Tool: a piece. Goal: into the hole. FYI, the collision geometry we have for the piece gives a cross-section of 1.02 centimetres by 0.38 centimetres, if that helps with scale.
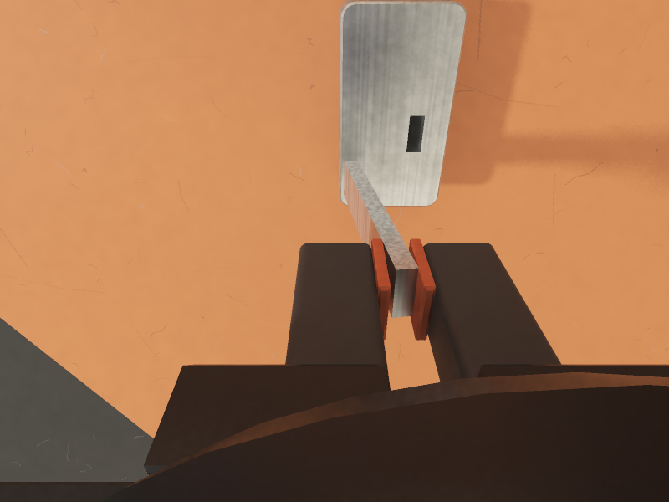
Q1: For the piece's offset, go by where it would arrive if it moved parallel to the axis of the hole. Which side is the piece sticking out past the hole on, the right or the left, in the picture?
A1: left
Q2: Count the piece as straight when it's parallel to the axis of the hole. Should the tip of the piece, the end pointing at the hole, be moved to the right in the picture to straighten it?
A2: Yes
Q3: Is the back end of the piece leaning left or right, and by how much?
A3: Right, 8°
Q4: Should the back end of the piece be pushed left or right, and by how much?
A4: Left, 8°
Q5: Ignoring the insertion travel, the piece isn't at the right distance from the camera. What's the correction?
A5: Bring it closer to the camera.
